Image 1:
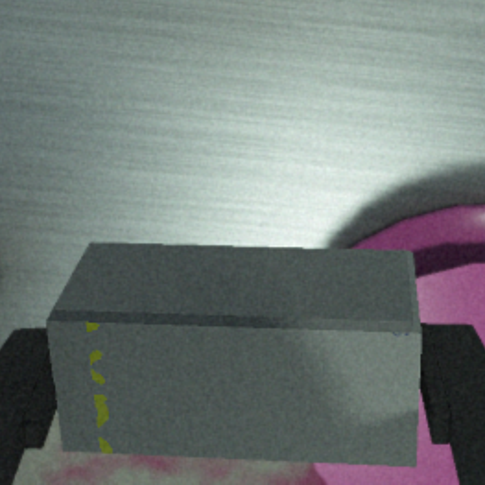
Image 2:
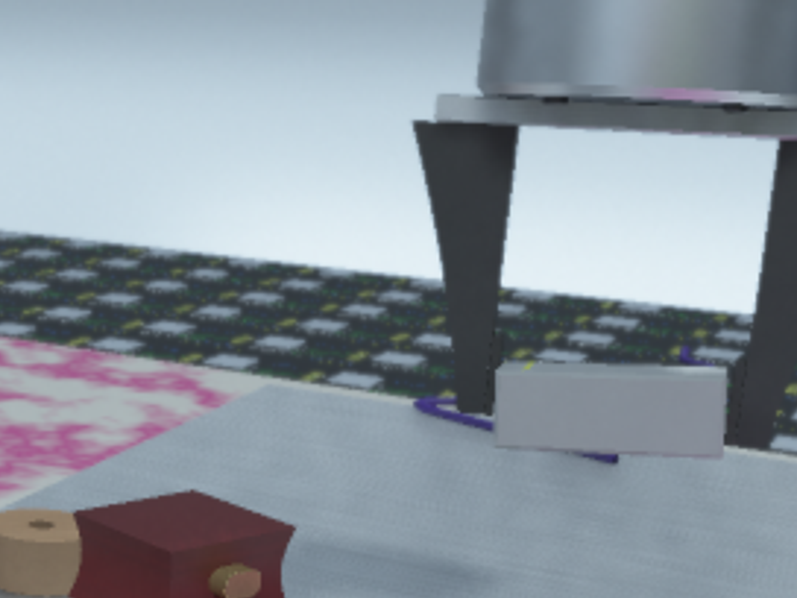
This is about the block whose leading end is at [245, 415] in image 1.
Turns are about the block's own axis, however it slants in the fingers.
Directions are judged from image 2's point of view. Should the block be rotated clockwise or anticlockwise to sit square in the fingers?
Clockwise
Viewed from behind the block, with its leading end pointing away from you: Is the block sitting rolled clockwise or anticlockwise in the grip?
Clockwise
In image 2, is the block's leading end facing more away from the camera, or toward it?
Toward
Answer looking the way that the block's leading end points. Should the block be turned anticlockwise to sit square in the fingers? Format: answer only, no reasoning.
Yes
